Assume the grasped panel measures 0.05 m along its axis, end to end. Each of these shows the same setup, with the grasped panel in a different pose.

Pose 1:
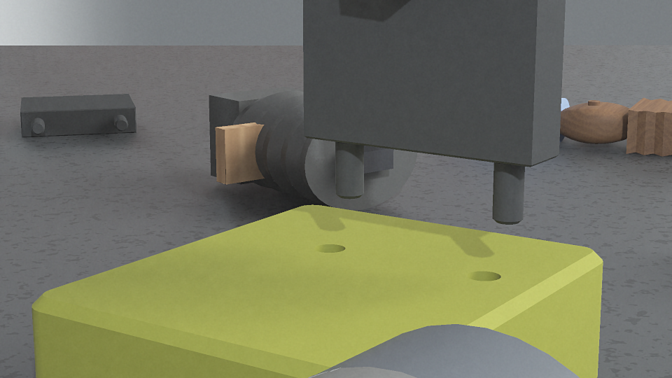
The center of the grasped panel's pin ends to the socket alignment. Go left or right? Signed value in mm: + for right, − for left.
-3.6
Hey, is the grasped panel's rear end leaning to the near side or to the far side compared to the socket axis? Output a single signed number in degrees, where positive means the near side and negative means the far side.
0
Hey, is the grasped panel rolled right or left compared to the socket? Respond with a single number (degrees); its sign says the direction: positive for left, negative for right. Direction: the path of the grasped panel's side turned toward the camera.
1
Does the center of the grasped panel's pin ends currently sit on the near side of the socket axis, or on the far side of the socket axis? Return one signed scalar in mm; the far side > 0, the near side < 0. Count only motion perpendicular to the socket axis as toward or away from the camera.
-1.7
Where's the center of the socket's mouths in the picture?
[403, 261]
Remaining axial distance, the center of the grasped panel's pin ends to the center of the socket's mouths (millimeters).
10.0 mm

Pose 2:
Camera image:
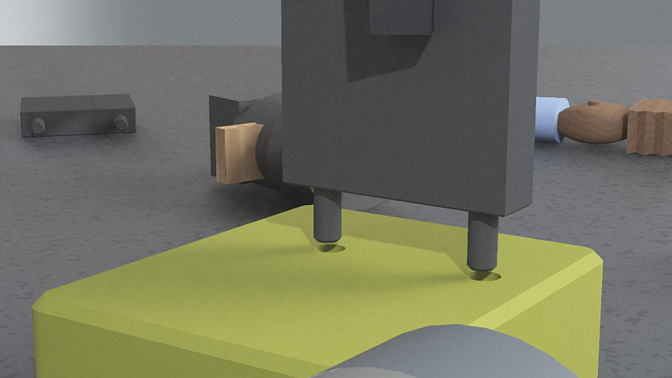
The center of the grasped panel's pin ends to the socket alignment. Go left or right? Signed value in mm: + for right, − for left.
0.4
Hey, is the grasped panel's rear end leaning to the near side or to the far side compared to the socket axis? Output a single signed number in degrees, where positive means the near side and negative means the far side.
0
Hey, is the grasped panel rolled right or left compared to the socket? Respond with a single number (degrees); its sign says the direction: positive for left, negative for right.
0
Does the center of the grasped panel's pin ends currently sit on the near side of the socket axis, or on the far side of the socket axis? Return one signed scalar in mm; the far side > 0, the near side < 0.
-0.1
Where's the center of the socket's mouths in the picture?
[403, 261]
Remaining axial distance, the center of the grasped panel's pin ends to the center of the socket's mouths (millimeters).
1.4 mm
